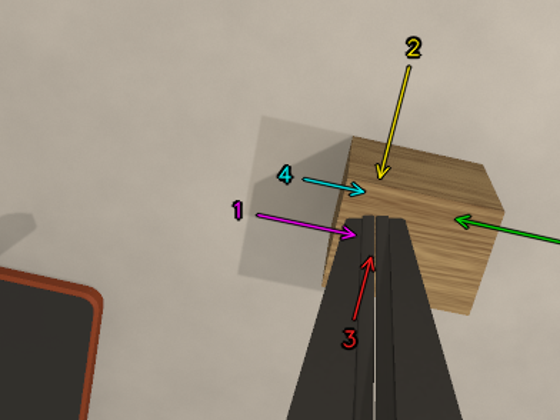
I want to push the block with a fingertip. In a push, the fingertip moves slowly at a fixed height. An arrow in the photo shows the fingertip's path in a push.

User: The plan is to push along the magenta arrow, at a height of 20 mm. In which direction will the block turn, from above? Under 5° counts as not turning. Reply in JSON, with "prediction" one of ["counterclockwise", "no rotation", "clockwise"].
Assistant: {"prediction": "counterclockwise"}
